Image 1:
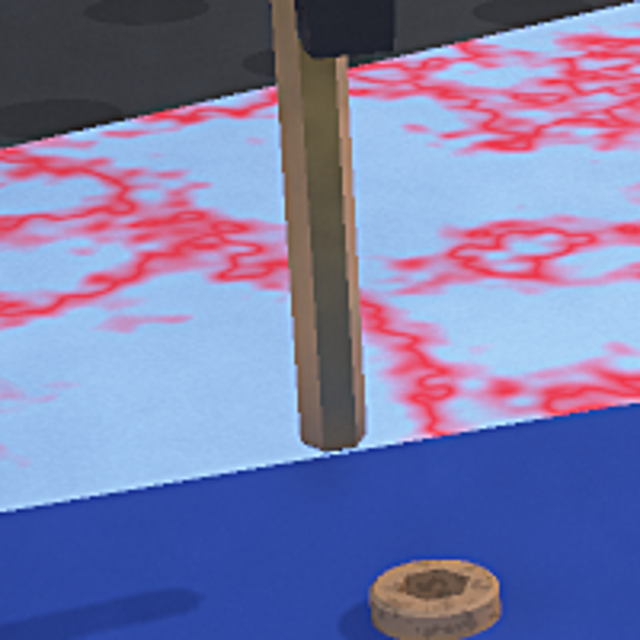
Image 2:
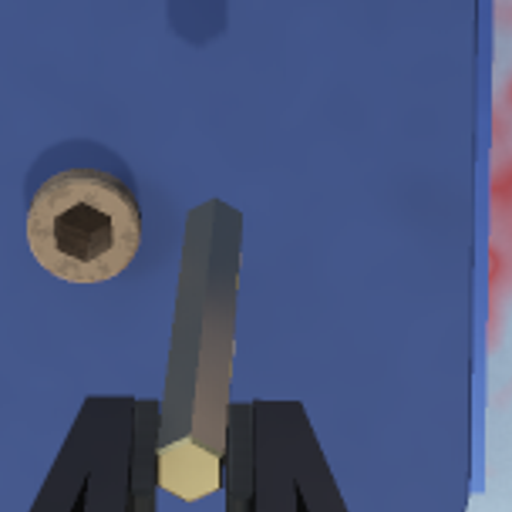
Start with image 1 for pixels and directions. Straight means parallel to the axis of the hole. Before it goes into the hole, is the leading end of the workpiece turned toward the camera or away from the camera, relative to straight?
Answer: away
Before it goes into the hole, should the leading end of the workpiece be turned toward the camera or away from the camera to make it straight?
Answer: toward
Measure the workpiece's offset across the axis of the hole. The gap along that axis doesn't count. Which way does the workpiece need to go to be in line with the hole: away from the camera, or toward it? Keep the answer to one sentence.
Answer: It needs to go toward the camera.
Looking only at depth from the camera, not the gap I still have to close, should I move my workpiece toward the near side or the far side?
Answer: Toward the near side.
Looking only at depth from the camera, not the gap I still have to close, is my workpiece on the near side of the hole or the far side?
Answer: It's on the far side.
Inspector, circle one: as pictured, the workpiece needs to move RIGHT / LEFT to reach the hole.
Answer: Right
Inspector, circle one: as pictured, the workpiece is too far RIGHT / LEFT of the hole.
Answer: Left
